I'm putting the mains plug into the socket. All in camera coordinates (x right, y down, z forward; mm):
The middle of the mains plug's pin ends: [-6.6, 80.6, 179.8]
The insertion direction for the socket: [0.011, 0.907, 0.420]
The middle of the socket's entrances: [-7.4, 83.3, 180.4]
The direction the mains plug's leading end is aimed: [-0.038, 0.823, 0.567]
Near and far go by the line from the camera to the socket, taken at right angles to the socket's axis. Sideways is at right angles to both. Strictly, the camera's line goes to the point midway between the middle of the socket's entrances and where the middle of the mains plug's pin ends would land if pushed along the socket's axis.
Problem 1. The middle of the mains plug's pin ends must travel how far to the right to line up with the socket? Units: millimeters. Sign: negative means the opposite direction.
-0.8
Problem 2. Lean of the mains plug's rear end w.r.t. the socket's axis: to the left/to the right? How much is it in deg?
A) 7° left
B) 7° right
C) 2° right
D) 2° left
C
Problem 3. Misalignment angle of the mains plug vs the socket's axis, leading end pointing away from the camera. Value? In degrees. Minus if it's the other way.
10
